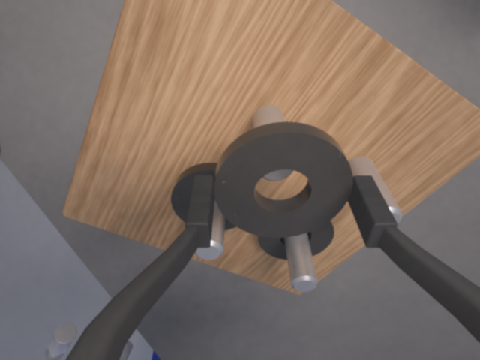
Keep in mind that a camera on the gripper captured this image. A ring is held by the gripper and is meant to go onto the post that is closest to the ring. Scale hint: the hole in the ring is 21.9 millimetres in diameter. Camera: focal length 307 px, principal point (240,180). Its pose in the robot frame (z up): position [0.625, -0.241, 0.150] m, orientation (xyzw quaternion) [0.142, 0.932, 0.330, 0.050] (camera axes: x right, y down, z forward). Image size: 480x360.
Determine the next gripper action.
It's lined up and straight, so slide it straight on.

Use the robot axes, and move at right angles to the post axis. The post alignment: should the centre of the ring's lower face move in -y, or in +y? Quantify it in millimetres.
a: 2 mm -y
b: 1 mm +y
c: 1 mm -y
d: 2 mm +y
c

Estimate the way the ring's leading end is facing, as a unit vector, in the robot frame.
[0.00, 0.00, -1.00]

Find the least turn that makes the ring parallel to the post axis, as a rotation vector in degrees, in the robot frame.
[0, 0, 0]

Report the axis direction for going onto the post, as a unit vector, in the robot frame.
[0.00, 0.00, -1.00]
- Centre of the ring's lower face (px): (280,179)
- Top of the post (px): (276,169)
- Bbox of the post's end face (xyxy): [261, 156, 291, 180]
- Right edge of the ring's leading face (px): (347,169)
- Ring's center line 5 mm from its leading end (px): (281,188)
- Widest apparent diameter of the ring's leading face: 133 px
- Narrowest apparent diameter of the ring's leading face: 102 px
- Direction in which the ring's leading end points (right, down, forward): [0.00, -0.63, 0.78]
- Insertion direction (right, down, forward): [0.00, -0.63, 0.78]
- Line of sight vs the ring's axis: 40 degrees
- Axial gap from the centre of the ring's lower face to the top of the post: 7 mm
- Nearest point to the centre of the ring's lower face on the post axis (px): (277,178)
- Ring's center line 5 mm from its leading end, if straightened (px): (281,188)
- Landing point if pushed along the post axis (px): (278,169)
